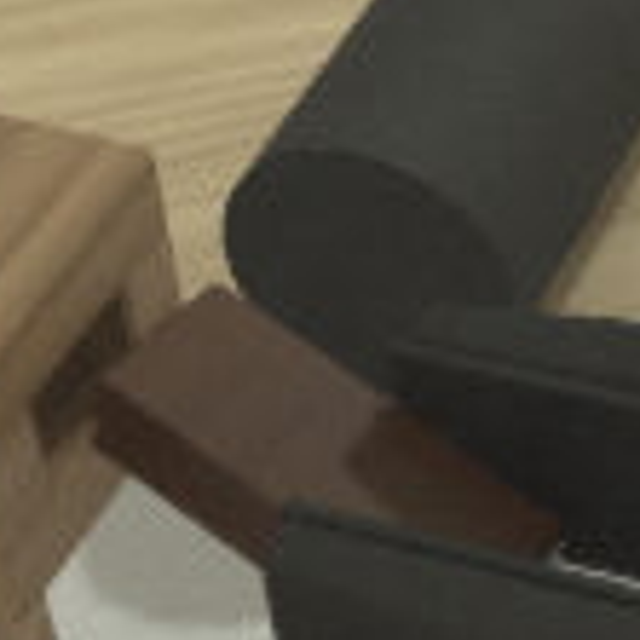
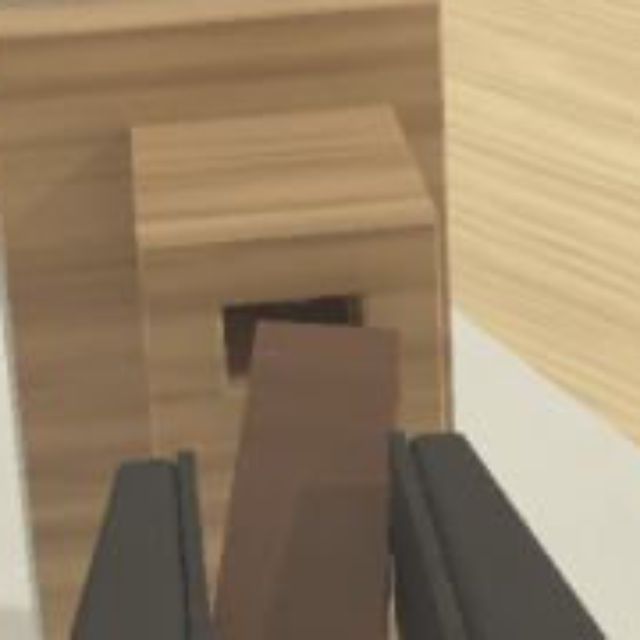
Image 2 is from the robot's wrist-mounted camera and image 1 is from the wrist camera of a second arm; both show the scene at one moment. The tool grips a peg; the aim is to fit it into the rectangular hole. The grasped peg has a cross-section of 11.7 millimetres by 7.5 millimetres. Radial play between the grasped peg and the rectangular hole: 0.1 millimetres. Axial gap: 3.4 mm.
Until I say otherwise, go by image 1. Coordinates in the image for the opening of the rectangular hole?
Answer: (90, 387)
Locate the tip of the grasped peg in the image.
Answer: (150, 360)
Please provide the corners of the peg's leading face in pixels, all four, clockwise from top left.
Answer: (99, 373), (207, 285), (199, 347), (93, 435)
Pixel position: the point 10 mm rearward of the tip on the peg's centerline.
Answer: (265, 442)
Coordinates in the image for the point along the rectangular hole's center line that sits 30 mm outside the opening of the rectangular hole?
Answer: (501, 489)
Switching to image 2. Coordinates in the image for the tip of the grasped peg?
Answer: (330, 352)
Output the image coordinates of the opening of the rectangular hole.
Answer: (294, 345)
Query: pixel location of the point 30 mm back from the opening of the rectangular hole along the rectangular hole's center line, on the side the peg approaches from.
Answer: (348, 593)
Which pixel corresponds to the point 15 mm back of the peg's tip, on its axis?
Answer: (314, 509)
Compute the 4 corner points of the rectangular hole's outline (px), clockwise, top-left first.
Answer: (222, 310), (362, 298), (365, 379), (228, 391)
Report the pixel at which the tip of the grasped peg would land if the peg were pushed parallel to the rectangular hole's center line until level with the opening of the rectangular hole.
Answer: (324, 330)
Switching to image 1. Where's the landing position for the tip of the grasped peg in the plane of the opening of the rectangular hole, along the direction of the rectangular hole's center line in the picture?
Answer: (106, 349)
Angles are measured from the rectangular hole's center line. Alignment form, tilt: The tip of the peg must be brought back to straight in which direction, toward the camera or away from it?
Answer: The tip must be brought back 3° away from the camera.
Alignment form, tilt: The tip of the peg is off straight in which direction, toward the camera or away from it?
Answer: The tip is off straight by 3° toward the camera.
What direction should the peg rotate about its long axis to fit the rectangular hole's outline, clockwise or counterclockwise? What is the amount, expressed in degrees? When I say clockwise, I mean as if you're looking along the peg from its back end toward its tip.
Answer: 0 degrees
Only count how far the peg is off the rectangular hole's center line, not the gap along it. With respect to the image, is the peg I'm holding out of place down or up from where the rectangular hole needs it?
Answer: up
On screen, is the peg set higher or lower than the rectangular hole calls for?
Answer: higher
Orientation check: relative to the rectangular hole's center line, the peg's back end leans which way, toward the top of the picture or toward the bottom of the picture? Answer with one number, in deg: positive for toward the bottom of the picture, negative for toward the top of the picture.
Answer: 20
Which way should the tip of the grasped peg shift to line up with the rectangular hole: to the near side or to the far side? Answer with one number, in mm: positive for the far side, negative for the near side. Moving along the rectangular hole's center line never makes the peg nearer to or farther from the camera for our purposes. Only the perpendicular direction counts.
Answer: -0.9
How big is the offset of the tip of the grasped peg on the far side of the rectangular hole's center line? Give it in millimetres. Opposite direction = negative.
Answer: 0.9
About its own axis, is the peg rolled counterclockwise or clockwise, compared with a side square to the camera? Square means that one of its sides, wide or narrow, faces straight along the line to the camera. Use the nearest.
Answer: Clockwise
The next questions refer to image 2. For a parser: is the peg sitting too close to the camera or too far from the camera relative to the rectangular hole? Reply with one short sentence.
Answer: It is too close to the camera.
